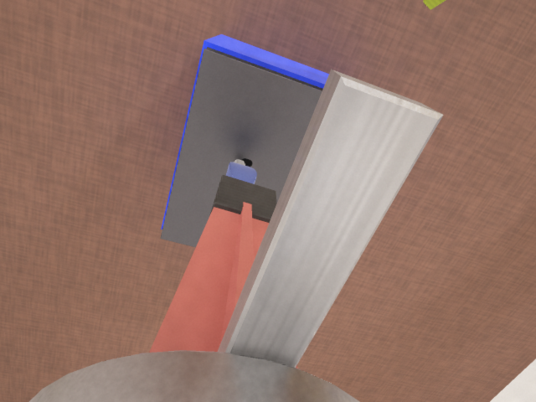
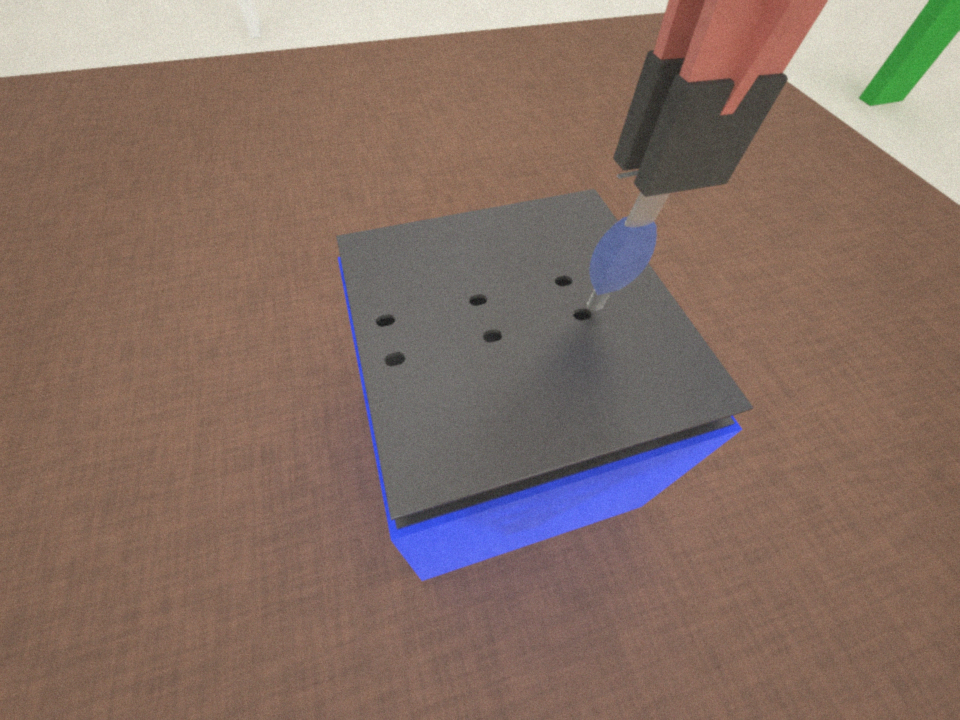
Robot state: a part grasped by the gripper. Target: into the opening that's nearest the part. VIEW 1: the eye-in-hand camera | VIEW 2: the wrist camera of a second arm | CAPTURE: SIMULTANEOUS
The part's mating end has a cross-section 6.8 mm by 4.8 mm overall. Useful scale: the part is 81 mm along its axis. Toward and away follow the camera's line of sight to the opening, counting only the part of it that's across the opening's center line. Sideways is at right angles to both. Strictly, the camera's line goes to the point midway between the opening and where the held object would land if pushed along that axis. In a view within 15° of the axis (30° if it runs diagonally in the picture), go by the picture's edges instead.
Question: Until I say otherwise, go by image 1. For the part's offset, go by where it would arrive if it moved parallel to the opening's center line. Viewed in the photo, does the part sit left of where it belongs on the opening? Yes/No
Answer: Yes
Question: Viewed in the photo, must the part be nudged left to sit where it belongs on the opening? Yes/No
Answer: No
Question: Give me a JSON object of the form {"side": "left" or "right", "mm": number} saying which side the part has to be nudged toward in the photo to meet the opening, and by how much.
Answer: {"side": "right", "mm": 4.4}
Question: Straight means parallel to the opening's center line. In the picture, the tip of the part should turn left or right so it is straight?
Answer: right
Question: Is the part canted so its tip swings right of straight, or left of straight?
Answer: Left
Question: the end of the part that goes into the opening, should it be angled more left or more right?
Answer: right
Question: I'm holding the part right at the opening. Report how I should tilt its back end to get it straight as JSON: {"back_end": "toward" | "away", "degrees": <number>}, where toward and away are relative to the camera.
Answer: {"back_end": "away", "degrees": 7.6}
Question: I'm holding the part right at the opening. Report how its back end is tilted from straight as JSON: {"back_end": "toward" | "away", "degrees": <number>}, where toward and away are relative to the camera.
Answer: {"back_end": "toward", "degrees": 7.6}
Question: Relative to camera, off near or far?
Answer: Near
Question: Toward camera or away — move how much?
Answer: 1.0 mm away from the camera.
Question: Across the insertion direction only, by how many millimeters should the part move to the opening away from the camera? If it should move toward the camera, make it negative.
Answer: +1.0 mm
